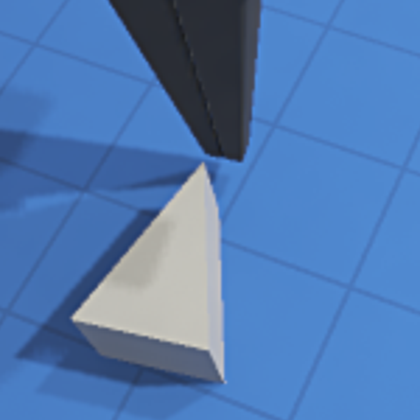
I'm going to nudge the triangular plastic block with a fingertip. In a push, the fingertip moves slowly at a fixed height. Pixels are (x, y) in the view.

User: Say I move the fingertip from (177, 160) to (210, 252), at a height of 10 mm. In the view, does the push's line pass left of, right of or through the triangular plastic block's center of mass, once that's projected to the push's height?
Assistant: Right of it

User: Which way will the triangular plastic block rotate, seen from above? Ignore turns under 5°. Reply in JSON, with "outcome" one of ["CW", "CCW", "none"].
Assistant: {"outcome": "CW"}
